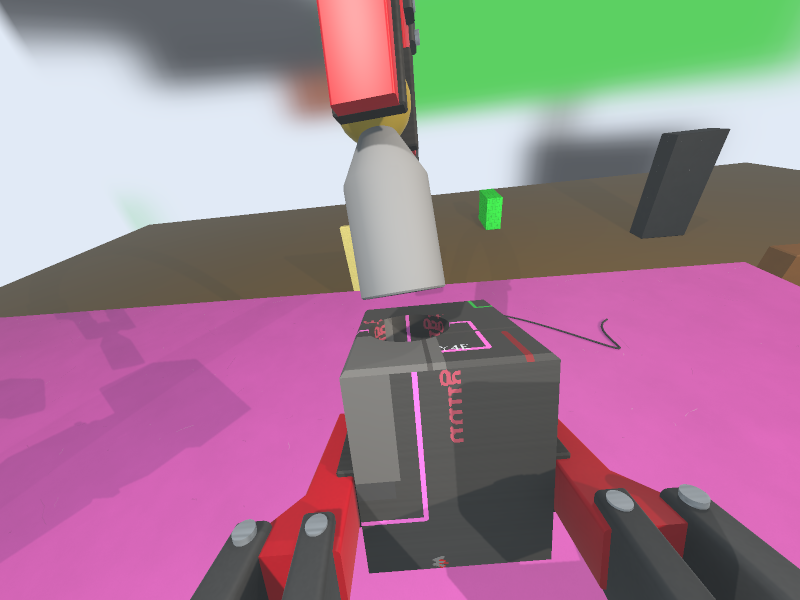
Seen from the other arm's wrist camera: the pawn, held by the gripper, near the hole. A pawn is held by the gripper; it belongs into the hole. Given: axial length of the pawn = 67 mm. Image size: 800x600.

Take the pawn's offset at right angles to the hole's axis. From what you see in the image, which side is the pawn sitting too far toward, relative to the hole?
The left

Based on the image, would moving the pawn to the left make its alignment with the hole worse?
Yes

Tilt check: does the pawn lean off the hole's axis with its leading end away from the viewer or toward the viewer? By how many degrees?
toward, 13 deg

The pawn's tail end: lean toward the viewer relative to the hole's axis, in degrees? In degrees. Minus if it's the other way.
-13

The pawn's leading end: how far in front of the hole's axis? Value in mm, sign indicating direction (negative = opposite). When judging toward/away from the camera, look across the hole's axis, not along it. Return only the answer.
5.7

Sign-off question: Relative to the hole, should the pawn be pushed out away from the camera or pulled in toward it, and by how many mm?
Out away from the camera, 5.7 mm

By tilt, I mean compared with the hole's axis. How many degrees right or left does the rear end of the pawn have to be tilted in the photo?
4° right.

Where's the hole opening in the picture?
(408, 326)

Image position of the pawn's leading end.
(403, 293)

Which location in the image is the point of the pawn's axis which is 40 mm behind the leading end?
(381, 158)

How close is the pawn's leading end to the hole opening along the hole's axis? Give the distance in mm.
12.2 mm

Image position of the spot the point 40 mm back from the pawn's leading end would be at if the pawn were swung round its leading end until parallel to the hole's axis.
(390, 144)

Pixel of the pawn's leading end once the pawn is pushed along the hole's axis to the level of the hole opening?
(407, 332)
